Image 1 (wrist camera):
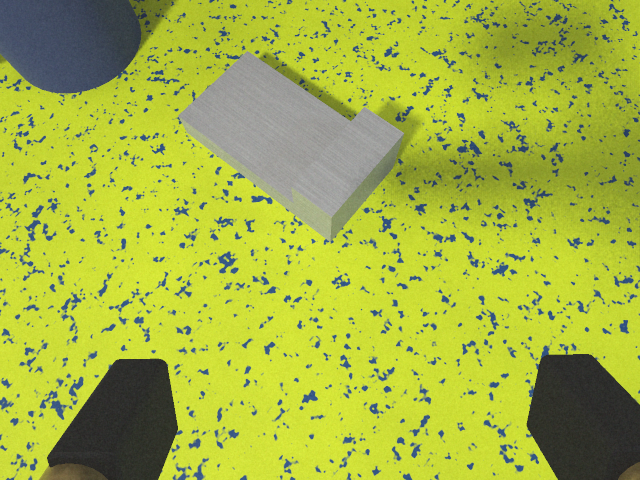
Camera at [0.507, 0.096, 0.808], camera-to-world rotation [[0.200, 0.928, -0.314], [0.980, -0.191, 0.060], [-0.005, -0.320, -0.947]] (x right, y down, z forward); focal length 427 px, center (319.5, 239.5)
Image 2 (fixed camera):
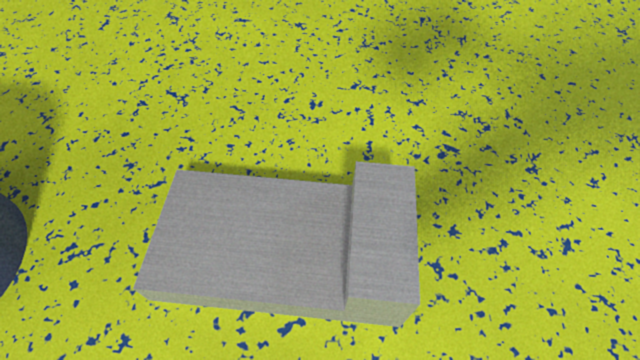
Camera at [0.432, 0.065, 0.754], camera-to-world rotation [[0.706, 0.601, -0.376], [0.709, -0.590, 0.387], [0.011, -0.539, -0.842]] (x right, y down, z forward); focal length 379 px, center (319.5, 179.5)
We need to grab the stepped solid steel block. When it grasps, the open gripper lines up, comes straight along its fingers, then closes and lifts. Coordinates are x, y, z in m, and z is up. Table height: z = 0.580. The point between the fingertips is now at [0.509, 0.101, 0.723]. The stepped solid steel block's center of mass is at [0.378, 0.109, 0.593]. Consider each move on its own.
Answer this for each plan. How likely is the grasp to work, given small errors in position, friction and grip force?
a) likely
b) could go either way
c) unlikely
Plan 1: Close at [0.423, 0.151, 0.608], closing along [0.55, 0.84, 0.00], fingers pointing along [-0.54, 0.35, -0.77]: c
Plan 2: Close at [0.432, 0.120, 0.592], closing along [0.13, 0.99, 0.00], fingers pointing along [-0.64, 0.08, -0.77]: c
